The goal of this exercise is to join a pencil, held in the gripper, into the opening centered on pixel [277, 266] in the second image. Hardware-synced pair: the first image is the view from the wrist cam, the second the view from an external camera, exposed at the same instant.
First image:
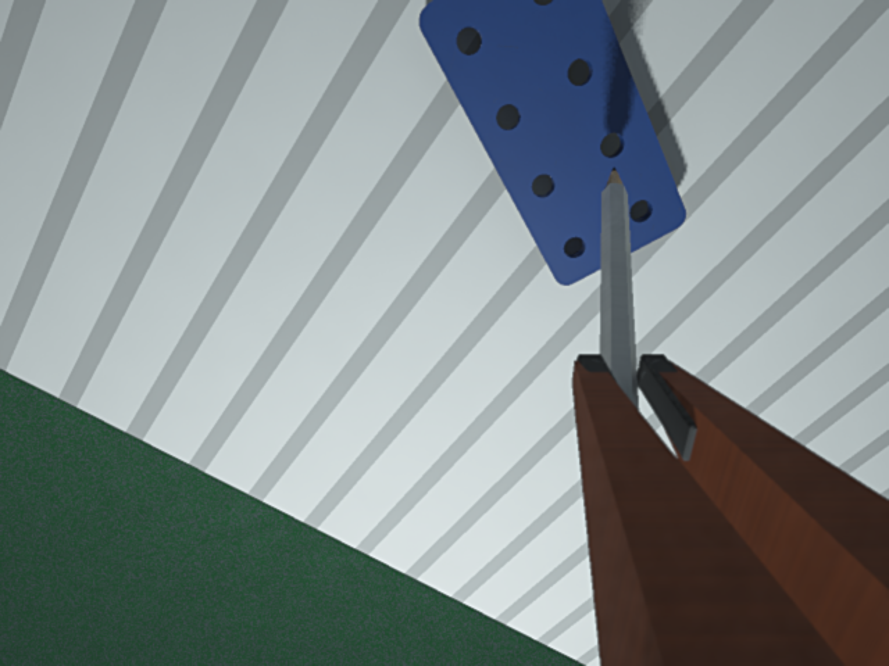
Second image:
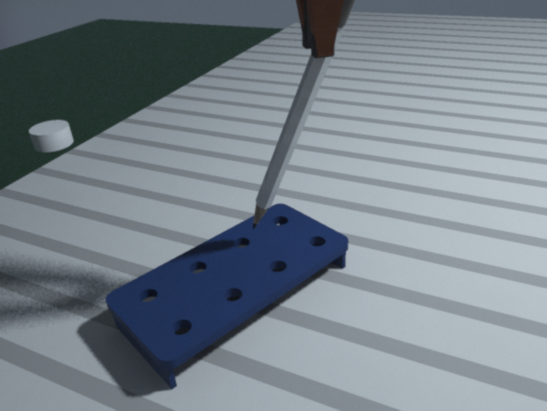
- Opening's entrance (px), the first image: [543, 185]
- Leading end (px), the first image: [614, 168]
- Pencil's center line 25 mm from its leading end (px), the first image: [614, 198]
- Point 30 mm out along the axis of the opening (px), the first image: [556, 200]
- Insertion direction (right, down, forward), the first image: [0.00, -0.44, 0.90]
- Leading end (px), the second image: [253, 228]
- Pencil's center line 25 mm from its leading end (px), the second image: [265, 198]
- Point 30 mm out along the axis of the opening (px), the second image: [275, 223]
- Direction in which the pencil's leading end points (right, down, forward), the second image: [-0.30, 0.72, 0.63]
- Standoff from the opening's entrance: 9.7 mm
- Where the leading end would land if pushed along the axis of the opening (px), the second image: [254, 241]
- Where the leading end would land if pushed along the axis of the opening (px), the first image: [607, 164]
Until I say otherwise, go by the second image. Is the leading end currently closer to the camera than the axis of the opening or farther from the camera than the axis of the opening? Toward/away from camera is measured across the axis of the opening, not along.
Farther
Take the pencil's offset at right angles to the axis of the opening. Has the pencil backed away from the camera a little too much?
Yes
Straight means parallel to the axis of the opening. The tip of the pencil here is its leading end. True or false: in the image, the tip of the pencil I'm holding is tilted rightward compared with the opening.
False
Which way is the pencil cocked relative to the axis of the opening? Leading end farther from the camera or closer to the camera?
Farther
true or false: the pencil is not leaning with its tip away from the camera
false
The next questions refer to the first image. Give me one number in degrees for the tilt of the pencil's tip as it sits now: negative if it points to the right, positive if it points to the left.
-12°
